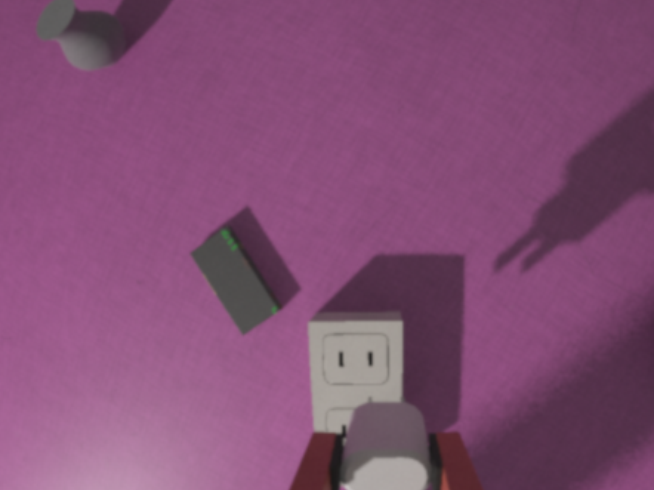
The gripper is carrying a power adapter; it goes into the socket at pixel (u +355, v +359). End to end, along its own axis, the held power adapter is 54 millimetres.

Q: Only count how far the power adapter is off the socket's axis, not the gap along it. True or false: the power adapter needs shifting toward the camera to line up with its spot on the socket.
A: True
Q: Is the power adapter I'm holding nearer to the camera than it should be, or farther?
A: It's farther than it should be.
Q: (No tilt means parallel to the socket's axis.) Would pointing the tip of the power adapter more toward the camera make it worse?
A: Yes
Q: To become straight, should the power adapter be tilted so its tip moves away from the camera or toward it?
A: It should be tilted so its tip moves away from the camera.
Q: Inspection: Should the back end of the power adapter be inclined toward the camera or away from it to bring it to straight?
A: The back end should be inclined 2.4° toward the camera.
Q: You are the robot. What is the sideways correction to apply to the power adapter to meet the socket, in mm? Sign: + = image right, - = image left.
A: -14 mm
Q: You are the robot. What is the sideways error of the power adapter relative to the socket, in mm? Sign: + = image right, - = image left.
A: +14 mm
